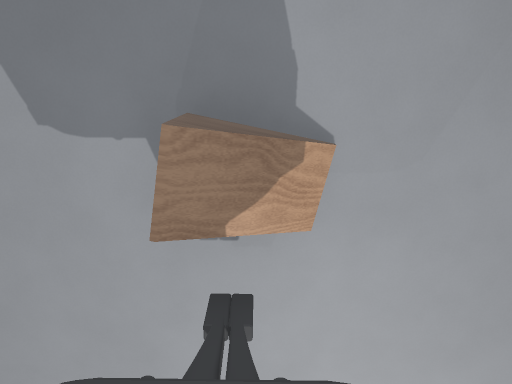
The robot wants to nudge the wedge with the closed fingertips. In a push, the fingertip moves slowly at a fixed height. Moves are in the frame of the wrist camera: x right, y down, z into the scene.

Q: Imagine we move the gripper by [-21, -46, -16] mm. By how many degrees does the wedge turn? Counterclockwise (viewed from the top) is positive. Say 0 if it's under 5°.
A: -22

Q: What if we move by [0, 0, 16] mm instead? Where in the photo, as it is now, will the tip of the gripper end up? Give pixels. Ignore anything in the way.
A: [234, 289]

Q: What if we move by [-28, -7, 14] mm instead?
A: [177, 277]
